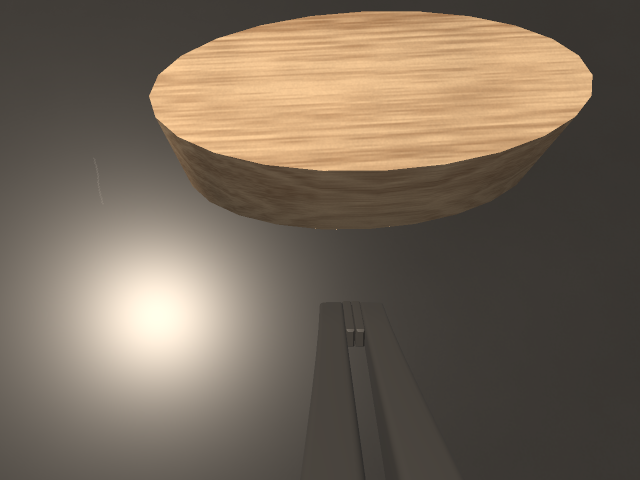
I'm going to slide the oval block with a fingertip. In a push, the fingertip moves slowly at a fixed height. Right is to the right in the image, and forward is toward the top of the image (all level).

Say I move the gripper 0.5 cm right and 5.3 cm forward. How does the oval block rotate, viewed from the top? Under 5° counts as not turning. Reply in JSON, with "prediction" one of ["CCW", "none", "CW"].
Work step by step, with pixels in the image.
The push goes from (350, 308) to (362, 147).
In the image, it goes mostly up.
The center of mass is at (366, 127). Projected to the push's height, it's at (368, 115).
The push's line passes through the center of mass.
Pushing up, through the center of mass, slides it with almost no turn.
Answer: {"prediction": "none"}
